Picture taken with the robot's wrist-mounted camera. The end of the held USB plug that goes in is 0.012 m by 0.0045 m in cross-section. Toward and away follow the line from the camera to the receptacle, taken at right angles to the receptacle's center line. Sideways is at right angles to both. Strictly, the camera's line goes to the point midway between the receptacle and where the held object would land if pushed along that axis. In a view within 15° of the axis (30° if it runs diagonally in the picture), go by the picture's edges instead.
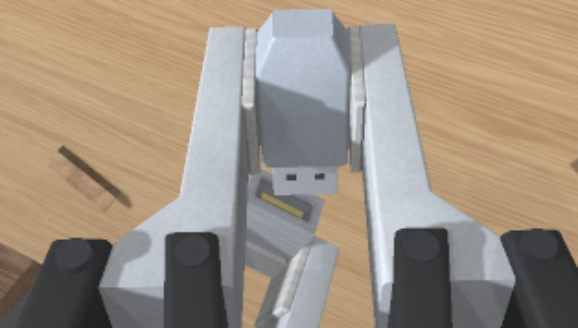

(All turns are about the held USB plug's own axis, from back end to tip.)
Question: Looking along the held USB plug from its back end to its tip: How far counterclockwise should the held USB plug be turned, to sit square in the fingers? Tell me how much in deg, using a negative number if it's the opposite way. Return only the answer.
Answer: 0
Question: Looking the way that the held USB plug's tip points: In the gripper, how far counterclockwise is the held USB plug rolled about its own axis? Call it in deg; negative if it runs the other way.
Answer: 0
